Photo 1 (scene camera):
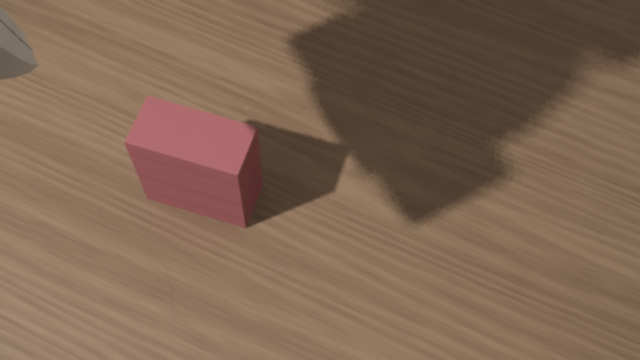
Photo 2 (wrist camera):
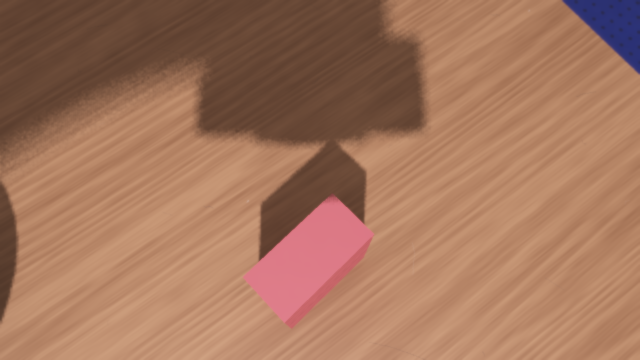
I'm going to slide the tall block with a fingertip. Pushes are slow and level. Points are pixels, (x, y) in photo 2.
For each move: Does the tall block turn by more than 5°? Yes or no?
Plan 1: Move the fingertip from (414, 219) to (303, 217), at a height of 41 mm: Yes
